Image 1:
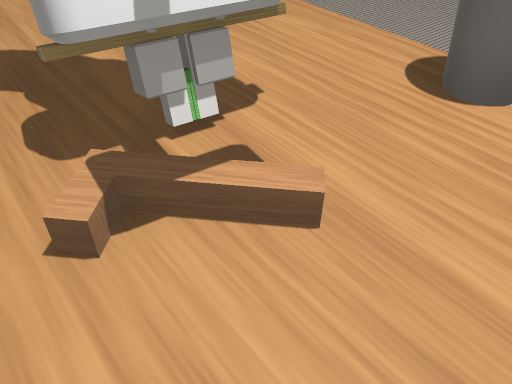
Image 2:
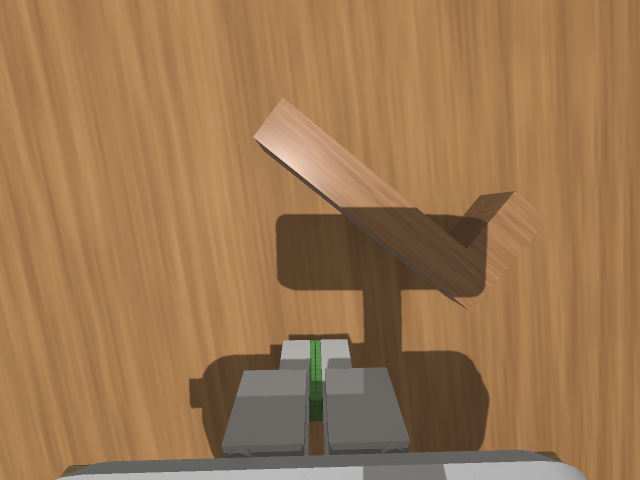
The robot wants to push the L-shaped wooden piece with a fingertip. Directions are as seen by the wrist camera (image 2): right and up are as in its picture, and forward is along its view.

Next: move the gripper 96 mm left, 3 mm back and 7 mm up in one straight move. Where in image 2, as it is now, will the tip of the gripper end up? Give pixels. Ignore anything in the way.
[80, 335]

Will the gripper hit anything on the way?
No.

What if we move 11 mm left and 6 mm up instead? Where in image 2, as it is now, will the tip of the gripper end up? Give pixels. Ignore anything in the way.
[290, 336]
